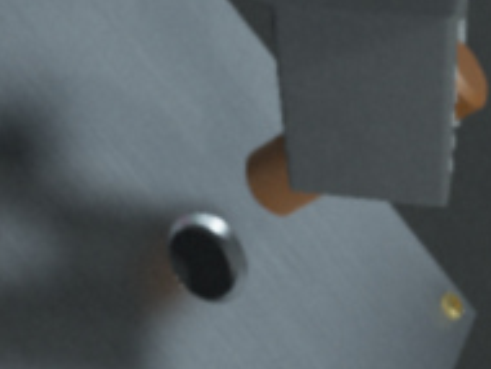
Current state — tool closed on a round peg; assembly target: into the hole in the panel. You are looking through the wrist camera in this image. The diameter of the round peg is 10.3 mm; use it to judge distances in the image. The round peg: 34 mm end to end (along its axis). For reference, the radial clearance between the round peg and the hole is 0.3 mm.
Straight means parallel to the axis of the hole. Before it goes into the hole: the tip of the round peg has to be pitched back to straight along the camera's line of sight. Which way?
Away from the lens
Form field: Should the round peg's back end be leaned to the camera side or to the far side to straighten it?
The back end should be leaned 3° to the camera side.
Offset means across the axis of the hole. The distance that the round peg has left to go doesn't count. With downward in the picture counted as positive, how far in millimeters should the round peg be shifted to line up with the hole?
+3.0 mm
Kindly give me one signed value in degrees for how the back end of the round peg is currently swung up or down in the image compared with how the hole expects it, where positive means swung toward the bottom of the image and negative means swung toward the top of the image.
+6°
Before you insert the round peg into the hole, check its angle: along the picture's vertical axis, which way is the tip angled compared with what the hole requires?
Up
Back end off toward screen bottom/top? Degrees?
Toward screen bottom, 6°
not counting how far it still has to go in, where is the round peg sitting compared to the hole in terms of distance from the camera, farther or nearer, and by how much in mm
farther, 9.8 mm
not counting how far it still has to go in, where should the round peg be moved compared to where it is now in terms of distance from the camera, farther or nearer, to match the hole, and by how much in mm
nearer, 9.8 mm
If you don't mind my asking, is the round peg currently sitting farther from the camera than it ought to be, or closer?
farther
